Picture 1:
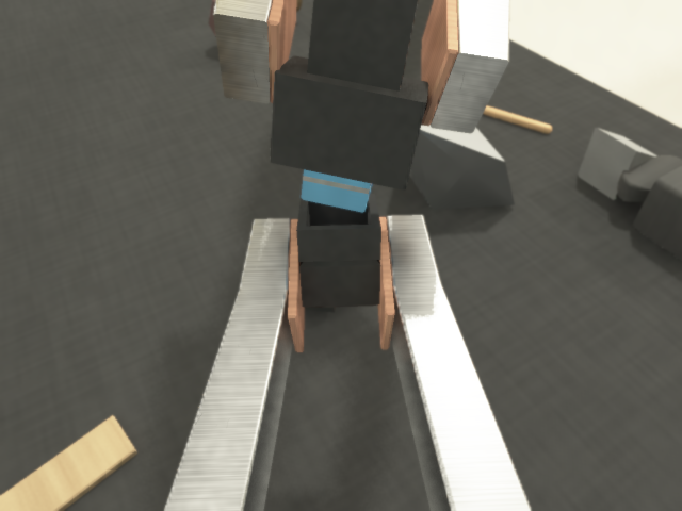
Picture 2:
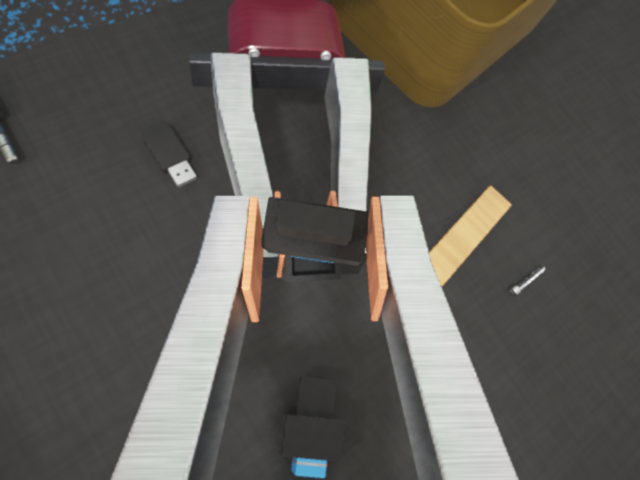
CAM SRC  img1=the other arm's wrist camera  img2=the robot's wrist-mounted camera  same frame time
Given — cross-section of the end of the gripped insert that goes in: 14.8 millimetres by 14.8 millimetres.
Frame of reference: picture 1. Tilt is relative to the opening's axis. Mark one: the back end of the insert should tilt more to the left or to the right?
left

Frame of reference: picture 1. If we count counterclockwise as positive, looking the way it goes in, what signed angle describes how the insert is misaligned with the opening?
-11.0°

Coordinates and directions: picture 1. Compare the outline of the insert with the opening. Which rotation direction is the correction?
Counterclockwise

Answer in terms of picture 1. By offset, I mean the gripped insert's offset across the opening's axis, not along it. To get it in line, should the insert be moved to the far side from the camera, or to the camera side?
To the far side from the camera, 4.9 mm.

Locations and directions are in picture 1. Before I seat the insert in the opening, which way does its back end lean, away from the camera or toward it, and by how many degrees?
Toward the camera, by 5.0 degrees.

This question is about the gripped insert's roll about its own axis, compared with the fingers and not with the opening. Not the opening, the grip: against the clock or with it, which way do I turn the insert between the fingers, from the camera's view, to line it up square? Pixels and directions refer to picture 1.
against
